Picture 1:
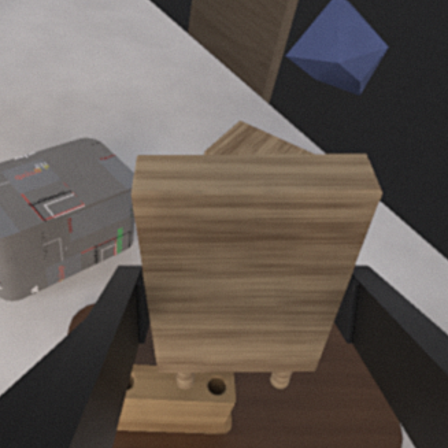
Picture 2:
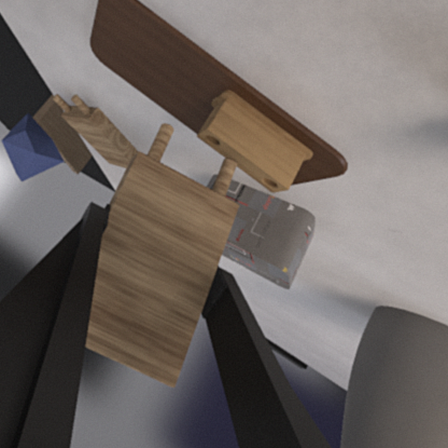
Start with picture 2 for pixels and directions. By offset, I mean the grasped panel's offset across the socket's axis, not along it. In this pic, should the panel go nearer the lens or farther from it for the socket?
Farther

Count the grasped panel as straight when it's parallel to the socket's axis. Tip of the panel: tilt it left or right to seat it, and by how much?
Right by 8.6°

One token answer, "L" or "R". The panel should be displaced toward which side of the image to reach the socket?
R

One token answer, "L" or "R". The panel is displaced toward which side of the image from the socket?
L

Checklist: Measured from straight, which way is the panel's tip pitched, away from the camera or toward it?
The tip is pitched 2.4° toward the camera.

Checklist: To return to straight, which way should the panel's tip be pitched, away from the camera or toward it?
The tip should be pitched 2.4° away from the camera.

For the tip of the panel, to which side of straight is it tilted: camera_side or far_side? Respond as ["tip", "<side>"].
["tip", "camera_side"]
